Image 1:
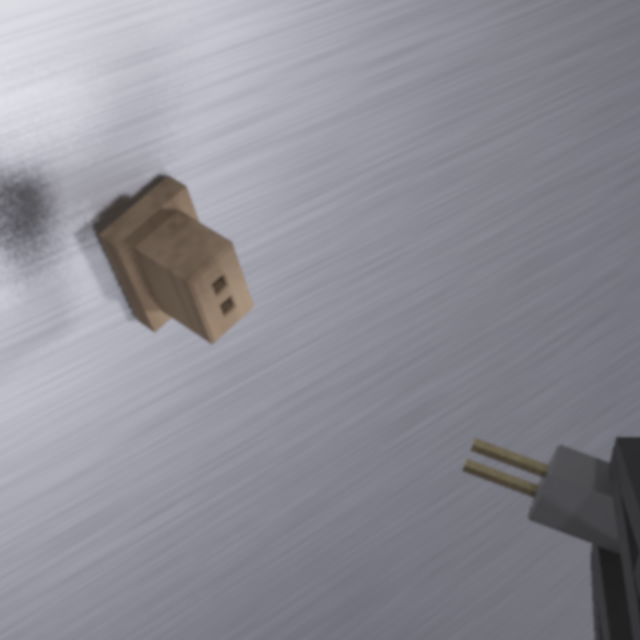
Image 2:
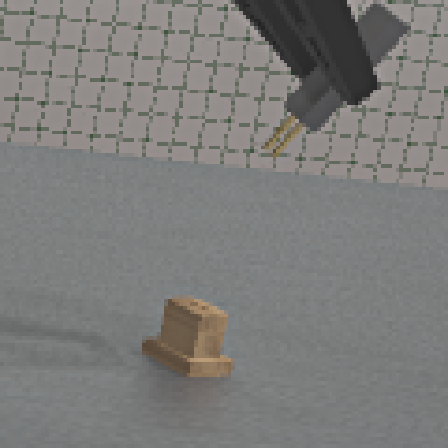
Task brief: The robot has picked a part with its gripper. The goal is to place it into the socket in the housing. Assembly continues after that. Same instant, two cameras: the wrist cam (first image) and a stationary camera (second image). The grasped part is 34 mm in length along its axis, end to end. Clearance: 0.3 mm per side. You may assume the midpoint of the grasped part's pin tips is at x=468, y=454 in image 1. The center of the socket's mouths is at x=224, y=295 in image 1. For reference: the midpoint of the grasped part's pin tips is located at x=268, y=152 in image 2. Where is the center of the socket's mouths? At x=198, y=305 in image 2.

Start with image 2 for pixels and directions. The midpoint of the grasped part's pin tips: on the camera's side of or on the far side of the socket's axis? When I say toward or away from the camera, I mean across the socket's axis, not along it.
camera's side

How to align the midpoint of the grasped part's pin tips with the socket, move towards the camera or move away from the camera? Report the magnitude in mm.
away, 2.8 mm

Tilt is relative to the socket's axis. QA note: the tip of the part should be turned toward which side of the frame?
Right

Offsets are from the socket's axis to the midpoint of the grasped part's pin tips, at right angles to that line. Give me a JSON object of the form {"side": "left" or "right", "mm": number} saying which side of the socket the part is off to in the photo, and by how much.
{"side": "right", "mm": 7.0}

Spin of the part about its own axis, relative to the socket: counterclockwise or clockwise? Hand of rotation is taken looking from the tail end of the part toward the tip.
clockwise
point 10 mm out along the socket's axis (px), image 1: x=285, y=334
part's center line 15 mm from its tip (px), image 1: x=600, y=503
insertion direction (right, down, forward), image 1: [-0.72, -0.52, 0.46]
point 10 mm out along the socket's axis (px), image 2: x=208, y=257
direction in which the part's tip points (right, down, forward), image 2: [-0.59, 0.74, 0.31]
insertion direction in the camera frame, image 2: [-0.13, 0.95, 0.27]
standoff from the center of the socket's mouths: 33.0 mm
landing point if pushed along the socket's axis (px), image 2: x=233, y=316
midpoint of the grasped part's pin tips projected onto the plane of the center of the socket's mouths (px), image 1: x=256, y=319

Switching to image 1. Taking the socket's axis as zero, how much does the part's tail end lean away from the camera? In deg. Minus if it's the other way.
27
